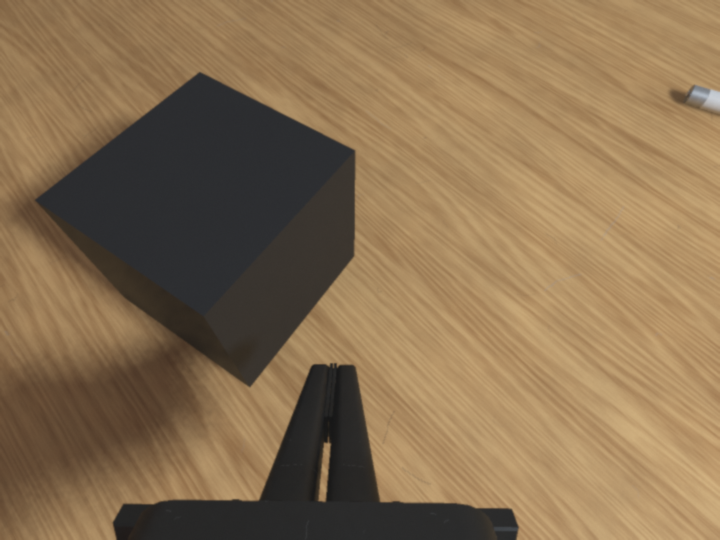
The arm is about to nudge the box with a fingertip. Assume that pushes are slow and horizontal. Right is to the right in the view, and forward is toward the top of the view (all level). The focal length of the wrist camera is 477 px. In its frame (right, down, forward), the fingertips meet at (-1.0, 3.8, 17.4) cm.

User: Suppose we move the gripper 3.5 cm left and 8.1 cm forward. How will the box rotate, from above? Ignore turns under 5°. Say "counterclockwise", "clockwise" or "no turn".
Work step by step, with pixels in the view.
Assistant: The push goes from (333, 374) to (259, 198).
In the view, it goes mostly up.
The center of mass is at (225, 233). Projected to the push's height, it's at (205, 183).
The push's line passes right of the center of mass.
Pushing up, right of the center of mass, turns it counterclockwise.
Answer: counterclockwise
